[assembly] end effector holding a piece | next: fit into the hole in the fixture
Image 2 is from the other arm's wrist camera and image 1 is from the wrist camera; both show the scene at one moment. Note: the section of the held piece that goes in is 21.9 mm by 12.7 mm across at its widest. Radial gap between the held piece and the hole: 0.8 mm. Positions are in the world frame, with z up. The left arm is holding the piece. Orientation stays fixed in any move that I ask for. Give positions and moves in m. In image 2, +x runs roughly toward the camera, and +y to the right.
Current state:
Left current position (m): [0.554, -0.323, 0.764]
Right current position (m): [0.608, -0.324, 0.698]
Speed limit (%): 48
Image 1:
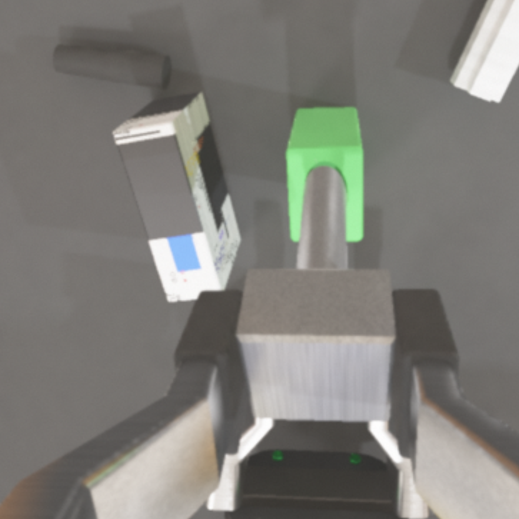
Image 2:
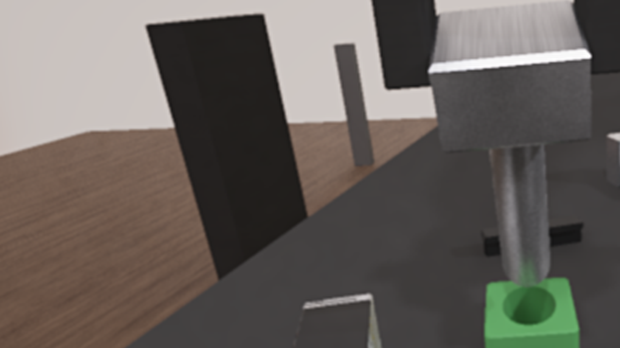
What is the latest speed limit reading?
48%

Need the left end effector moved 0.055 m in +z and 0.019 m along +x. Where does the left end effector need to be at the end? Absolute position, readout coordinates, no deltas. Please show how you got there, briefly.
Now at [0.554, -0.323, 0.764]
Move by [0.019, 0.000, 0.055]
x: 0.554 + 0.019 = 0.573
y: -0.323 + 0.000 = -0.323
z: 0.764 + 0.055 = 0.819
=> [0.573, -0.323, 0.819]

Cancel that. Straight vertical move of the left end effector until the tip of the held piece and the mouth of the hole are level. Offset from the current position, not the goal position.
[0.000, 0.000, -0.011]
